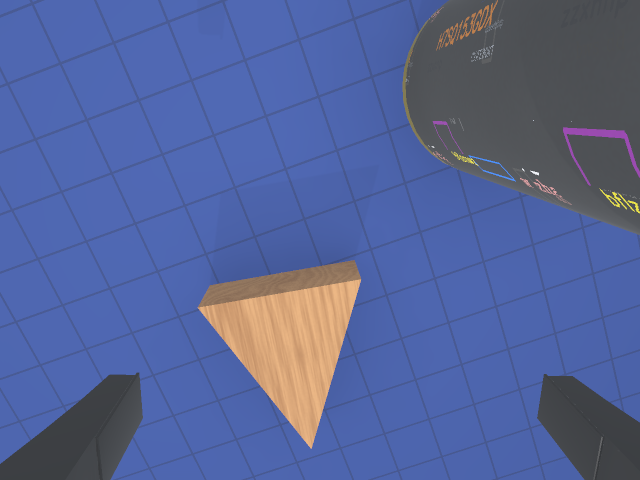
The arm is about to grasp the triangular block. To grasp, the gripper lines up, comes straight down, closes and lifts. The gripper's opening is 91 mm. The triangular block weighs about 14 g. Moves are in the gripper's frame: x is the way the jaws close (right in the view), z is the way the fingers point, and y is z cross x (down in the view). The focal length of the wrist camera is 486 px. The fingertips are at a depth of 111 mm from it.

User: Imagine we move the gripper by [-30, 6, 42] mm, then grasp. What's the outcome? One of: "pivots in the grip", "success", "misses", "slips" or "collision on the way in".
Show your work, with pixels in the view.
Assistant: Open fingertips: [87, 335] and [380, 337]
Their height above the table: 9 mm
Way in: clear.
The fingers overlap it by 10 mm from their tips.
Width at the pads: 39 mm
Once gripped, the pads press on it about 25° from head-on.
Weight: about 14 g
Center of mass: [291, 334], 2 mm horizontally from the middle of where it's gripped
The pads can hold that.
Answer: success

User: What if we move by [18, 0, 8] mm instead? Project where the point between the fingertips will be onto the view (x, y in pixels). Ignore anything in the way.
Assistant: [413, 378]

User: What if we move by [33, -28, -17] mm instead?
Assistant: [533, 312]
